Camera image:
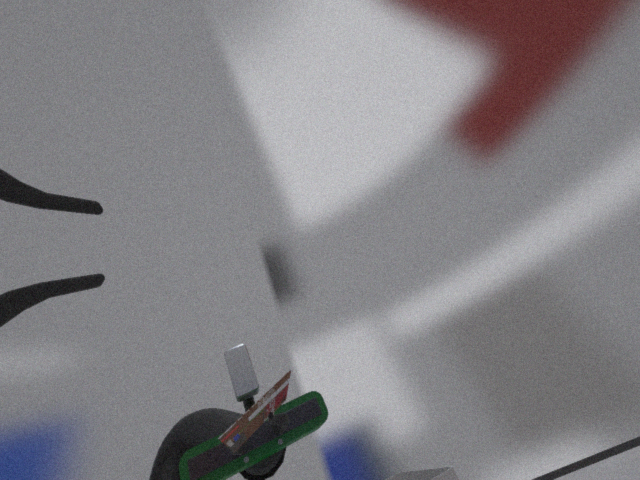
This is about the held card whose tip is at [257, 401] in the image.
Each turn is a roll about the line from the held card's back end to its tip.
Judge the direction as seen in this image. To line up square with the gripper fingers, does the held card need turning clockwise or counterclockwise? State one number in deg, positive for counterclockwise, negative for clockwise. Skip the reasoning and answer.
-20

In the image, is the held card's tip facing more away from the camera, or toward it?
toward

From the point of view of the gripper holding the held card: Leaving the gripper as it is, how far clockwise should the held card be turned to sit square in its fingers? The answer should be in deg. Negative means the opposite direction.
-20
